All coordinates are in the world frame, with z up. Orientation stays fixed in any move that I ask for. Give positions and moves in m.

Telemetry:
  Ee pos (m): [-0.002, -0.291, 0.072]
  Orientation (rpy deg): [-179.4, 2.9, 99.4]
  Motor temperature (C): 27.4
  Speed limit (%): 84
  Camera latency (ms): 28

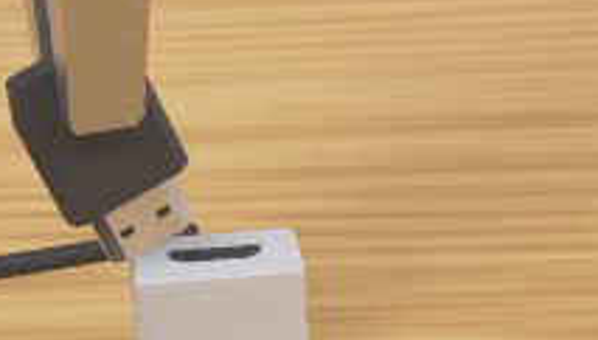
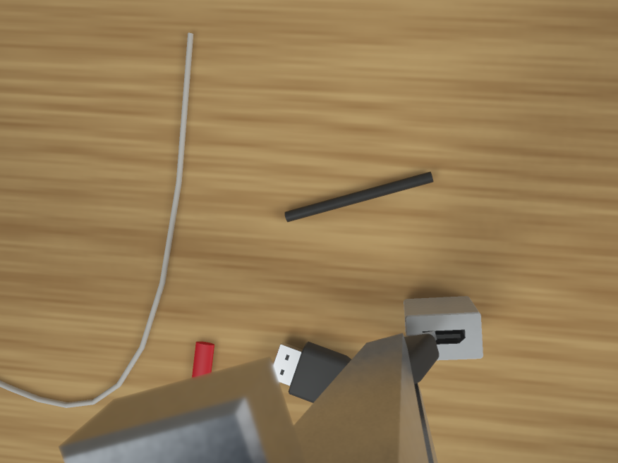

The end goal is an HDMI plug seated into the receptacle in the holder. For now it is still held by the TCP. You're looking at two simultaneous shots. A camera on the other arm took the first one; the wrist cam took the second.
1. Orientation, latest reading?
[-179.4, 2.9, 99.4]
